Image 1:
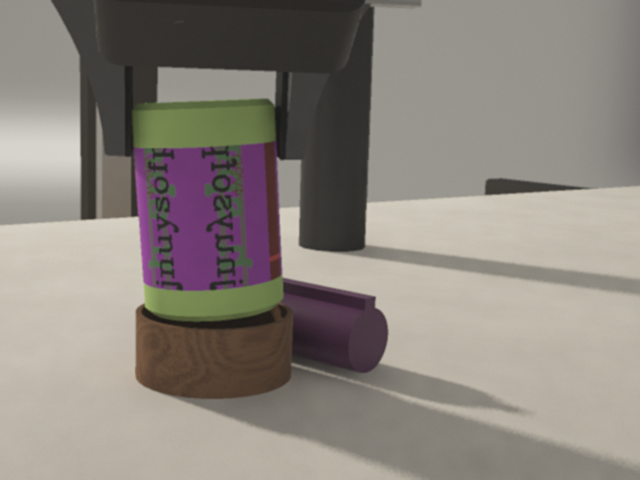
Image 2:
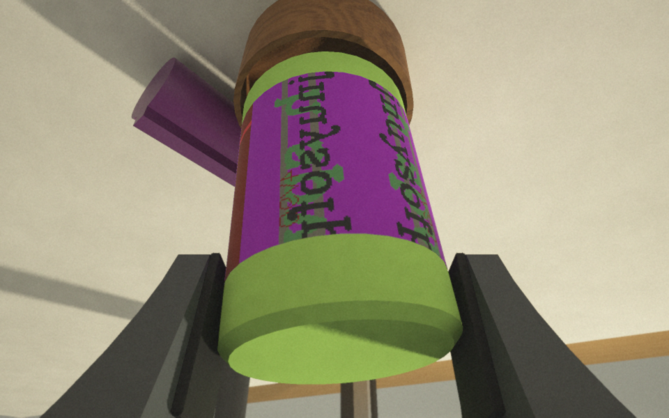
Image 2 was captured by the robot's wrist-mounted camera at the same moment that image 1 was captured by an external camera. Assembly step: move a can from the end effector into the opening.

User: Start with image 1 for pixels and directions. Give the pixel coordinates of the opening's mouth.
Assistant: [215, 310]
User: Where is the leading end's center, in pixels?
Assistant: [215, 305]
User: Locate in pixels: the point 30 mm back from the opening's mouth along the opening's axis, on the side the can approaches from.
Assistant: [216, 218]
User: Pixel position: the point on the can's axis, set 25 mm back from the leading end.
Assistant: [210, 229]
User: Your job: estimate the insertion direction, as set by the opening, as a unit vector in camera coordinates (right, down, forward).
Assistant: [-0.03, 0.99, 0.15]
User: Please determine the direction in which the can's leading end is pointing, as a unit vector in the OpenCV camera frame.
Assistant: [0.04, 0.99, 0.16]
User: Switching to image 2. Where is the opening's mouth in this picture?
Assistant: [324, 115]
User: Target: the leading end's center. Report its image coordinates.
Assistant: [324, 119]
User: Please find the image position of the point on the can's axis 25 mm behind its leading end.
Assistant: [329, 188]
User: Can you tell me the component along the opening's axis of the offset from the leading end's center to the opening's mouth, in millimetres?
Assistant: 1.6 mm
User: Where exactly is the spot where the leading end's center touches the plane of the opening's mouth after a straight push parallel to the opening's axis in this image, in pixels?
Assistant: [324, 115]
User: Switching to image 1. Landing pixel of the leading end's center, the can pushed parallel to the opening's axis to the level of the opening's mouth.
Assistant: [215, 310]
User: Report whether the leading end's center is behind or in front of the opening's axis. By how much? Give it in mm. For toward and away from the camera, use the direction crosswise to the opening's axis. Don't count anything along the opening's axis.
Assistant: Behind, 0.2 mm
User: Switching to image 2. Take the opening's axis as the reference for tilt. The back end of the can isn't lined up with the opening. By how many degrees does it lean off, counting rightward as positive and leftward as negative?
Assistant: +4°
